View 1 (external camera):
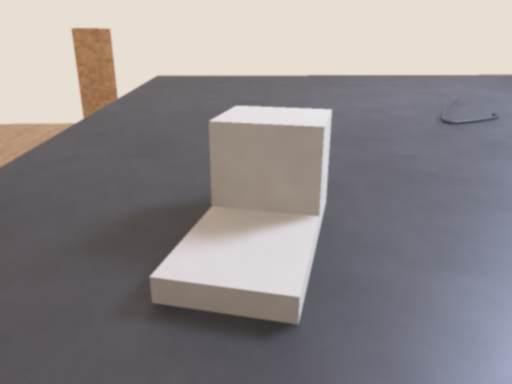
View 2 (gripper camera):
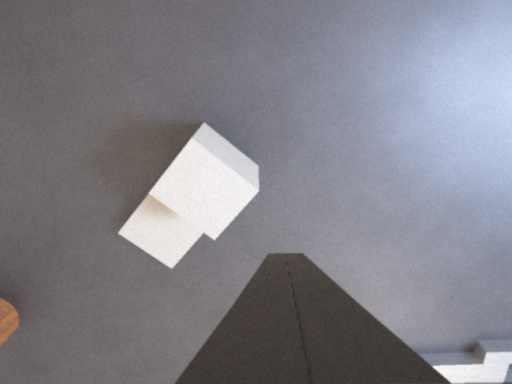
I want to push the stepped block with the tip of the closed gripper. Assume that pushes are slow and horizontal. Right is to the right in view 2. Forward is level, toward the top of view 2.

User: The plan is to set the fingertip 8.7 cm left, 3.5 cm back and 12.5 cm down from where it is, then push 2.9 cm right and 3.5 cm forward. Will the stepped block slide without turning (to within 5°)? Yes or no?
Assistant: No
